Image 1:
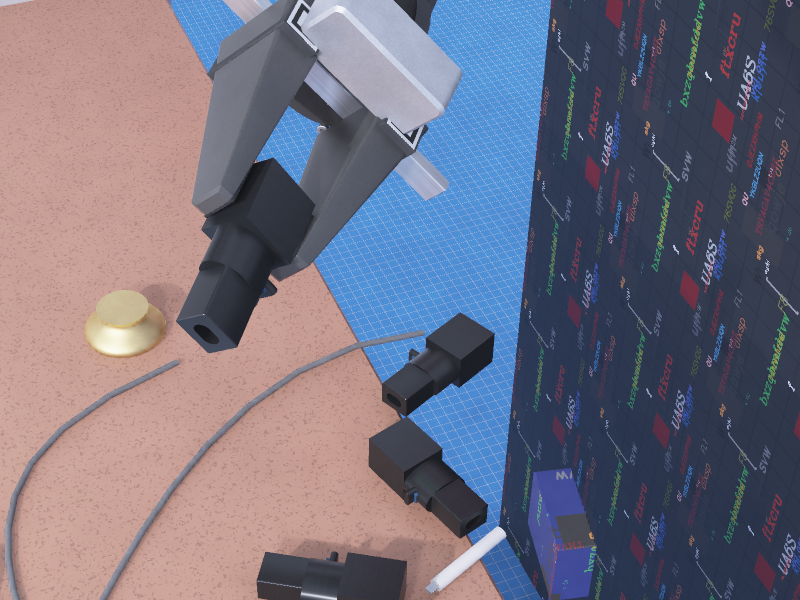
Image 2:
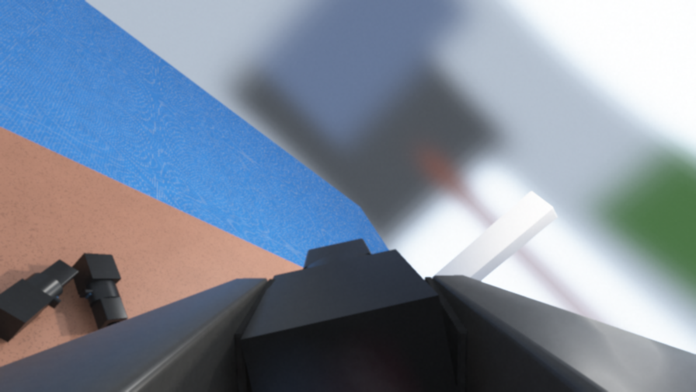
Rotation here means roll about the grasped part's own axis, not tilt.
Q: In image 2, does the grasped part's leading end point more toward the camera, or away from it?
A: away
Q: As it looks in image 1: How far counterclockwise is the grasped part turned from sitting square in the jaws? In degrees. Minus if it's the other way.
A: -11
